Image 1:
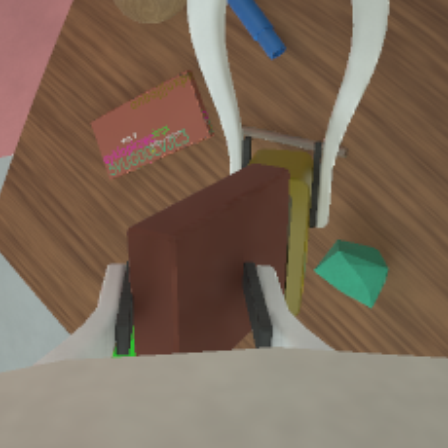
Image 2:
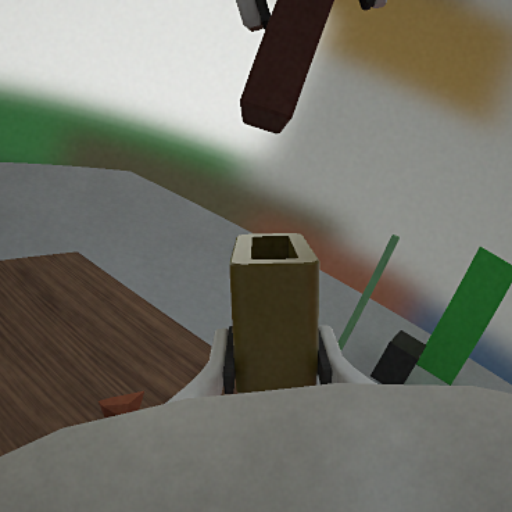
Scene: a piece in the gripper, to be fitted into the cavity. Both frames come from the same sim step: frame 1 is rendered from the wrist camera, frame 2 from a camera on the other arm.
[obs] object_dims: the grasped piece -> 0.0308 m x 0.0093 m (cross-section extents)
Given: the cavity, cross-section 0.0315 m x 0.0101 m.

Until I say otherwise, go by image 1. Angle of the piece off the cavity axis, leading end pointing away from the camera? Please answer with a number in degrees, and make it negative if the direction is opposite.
-5

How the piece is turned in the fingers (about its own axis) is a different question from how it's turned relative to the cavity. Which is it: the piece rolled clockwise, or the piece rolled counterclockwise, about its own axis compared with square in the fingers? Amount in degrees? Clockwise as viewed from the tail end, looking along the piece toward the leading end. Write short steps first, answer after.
Across its leading end, its midline runs from (266, 294) to (270, 167)
Square in the fingers, that would run from (263, 293) to (273, 168)
So it's rolled about 3° counterclockwise
=> 3° counterclockwise

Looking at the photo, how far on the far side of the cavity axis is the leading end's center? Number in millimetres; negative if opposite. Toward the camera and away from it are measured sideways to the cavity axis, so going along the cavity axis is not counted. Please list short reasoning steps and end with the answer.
Image 1: leading end at (268, 233), cavity at (270, 248)
Image 2: leading end at (262, 121), cavity at (272, 246)
Let g be the gap along the axis, d the offset away from image 1's camera, and s the offset to the right in image 1
s ≈ -1.3 mm
In image 1 it looks -3.0 mm out along the axis: 0.39 g + 0.92 d + 0.01 s = -3.0
In image 2 it looks 25.2 mm out along the axis: 0.98 g + 0.17 d + 0.03 s = 25.2
Solving: g = 28.4 mm, d = -15.3 mm
=> -15.3
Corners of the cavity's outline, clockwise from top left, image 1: (253, 190), (292, 193), (284, 302), (248, 299)
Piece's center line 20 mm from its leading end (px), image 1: (222, 267)
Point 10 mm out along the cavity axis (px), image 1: (265, 263)
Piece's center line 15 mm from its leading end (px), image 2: (285, 55)
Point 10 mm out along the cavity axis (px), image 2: (271, 204)
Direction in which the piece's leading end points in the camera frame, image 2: [-0.31, 0.89, 0.32]
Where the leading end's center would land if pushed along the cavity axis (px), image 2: (265, 259)
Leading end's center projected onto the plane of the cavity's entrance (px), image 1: (280, 194)

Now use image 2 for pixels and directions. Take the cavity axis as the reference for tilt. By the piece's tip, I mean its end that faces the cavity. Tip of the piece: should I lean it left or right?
Right.

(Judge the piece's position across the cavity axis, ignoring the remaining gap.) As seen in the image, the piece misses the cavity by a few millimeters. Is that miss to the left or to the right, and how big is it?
To the left, 1.5 mm

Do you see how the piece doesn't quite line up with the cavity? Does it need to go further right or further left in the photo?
It needs to go further right.
